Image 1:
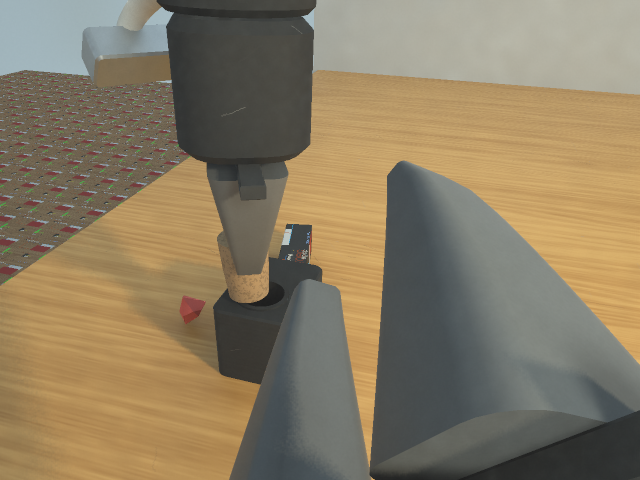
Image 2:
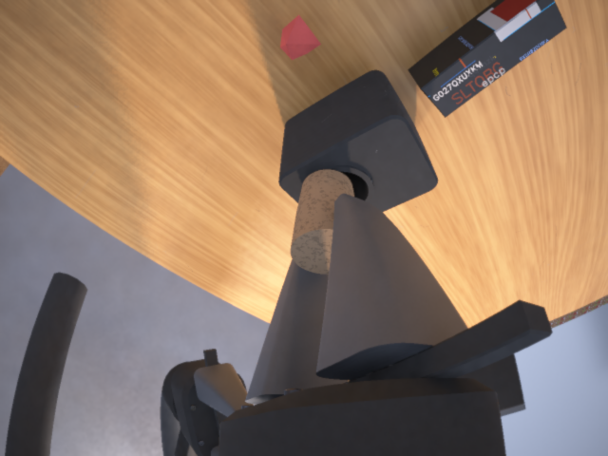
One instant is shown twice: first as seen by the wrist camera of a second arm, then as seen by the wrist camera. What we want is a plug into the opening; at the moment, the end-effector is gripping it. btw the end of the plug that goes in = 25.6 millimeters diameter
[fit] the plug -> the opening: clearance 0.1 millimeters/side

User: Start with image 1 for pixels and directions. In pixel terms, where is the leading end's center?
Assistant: [249, 291]

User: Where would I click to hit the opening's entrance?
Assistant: [262, 293]

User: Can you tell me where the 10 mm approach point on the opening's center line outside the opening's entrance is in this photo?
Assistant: [261, 278]

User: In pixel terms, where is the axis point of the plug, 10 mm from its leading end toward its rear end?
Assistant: [247, 276]

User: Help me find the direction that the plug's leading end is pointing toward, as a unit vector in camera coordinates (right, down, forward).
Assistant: [0.04, 0.88, 0.48]

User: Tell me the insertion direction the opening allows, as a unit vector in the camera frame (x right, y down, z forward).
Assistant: [-0.03, 0.87, 0.49]

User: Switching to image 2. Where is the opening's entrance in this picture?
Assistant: [340, 193]

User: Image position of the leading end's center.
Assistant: [327, 189]

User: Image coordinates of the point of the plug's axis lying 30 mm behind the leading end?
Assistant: [326, 240]

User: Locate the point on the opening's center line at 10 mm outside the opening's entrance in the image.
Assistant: [342, 208]

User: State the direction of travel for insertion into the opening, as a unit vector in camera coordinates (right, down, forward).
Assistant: [0.01, -0.77, 0.64]

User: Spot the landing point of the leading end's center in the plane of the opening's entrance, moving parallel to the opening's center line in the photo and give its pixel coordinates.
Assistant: [327, 187]

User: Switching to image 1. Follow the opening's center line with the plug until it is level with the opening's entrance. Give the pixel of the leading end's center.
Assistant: [249, 294]

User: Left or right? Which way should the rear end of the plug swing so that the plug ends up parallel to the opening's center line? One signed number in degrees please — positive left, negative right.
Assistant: -3.4

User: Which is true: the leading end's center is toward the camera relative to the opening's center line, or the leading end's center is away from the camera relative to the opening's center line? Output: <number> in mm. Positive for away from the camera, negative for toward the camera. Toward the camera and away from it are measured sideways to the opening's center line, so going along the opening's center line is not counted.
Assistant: -0.1
